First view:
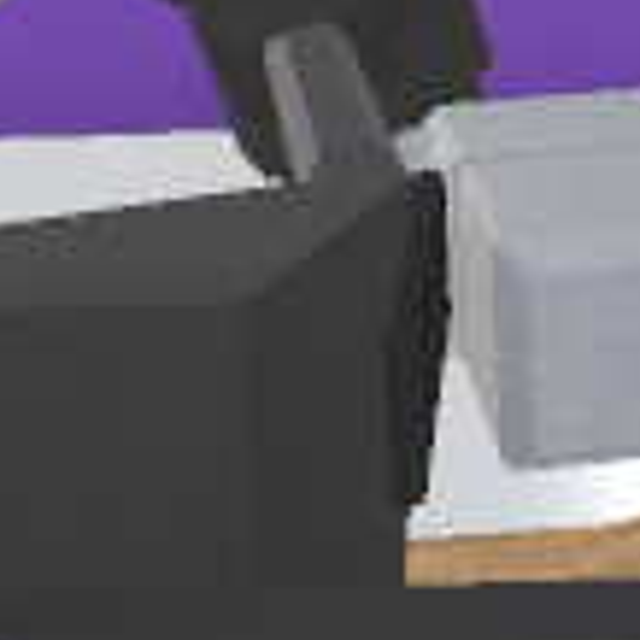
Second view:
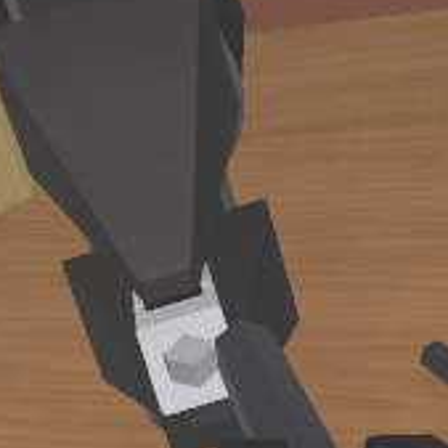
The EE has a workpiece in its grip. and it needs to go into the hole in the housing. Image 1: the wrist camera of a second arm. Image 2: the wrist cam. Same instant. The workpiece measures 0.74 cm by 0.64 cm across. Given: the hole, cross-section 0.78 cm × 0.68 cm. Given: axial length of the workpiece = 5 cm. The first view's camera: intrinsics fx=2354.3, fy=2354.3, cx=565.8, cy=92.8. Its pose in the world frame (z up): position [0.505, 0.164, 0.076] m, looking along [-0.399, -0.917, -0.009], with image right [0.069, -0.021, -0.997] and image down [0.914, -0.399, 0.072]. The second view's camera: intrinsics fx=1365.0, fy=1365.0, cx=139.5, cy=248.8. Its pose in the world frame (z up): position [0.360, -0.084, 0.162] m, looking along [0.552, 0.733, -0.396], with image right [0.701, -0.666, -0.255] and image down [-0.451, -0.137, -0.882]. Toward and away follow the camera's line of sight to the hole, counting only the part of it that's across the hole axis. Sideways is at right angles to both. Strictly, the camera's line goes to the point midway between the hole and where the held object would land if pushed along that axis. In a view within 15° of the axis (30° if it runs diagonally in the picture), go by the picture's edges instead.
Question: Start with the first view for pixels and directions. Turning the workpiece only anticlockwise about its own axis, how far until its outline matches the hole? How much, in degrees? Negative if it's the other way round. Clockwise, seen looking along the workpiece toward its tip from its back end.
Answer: 9
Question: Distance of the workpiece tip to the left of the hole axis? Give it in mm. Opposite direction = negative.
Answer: 10.4
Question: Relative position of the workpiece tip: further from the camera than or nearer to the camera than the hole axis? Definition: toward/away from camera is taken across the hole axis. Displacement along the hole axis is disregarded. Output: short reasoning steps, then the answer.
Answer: The first view: tip at [357, 195], hole at [546, 197]
The second view: tip at [243, 348], hole at [191, 361]
Let g be the gap along the axis, d the offset away from the first view's camera, and s the offset to the right in the first view
s ≈ -10.4 mm
In the first view it looks 6.3 mm out along the axis: 0.34 g - 0.93 d - 0.11 s = 6.3
In the second view it looks -0.2 mm out along the axis: 0.34 g + 0.23 d + 0.91 s = -0.2
Solving: g = 24.9 mm, d = 3.5 mm
So: further
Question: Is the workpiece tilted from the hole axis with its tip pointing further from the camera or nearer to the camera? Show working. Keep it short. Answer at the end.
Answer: Tip at [357, 195]
50 mm back along its center line: [305, 47]
If it were straight, that would be at [303, 24]
The difference has a component of 21.7 px further from the camera
At about 11.27 px/mm, that's 21.7 / 11.27 = 1.9 mm
Its back end leans asin(1.9 / 50) = 2° that way, so its tip points nearer to the camera
So: nearer
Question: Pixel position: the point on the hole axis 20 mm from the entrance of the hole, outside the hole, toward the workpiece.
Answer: [493, 104]
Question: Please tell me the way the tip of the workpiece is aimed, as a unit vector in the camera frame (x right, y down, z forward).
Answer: [0.17, 0.21, -0.96]
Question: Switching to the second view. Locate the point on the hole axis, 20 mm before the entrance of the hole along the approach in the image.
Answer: [203, 417]
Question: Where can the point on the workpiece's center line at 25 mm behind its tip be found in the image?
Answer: [282, 431]
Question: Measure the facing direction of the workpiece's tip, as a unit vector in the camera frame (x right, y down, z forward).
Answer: [-0.07, -0.24, 0.97]
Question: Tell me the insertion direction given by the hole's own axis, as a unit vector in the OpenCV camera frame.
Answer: [-0.04, -0.25, 0.97]
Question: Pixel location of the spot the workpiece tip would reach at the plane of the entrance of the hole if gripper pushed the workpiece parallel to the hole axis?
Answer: [222, 286]
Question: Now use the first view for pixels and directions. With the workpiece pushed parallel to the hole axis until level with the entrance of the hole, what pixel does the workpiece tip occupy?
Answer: [399, 327]
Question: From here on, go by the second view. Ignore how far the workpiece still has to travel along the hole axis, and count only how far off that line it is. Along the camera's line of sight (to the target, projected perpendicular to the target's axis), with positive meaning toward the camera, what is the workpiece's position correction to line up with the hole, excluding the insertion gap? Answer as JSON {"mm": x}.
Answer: {"mm": -8.9}
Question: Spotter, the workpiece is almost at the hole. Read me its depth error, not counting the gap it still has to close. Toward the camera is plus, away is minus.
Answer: +8.9 mm
